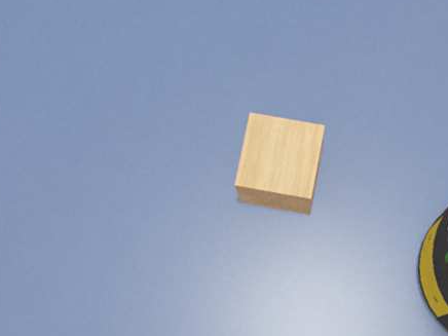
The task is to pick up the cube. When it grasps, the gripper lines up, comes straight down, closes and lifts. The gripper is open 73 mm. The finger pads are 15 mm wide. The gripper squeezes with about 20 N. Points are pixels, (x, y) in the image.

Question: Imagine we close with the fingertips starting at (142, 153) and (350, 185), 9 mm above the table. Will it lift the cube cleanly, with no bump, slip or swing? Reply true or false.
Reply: true
